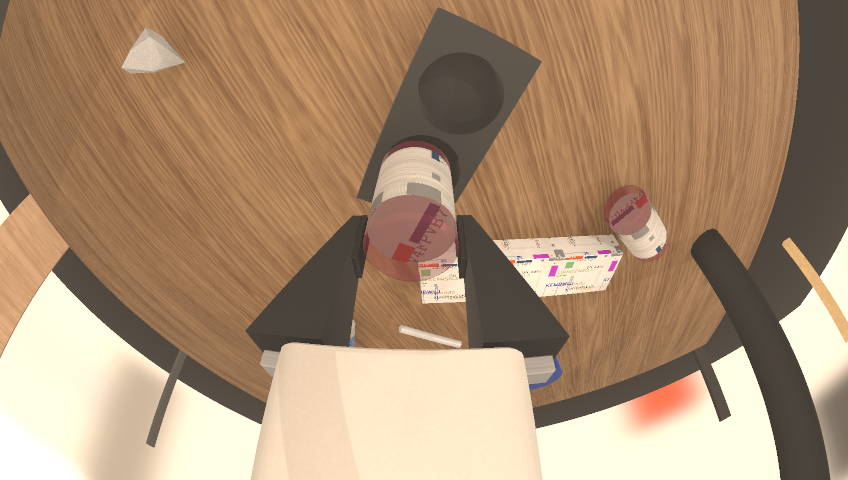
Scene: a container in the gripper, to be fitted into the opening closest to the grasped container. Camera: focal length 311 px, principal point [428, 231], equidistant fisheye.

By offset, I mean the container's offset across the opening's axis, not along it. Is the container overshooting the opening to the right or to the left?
left
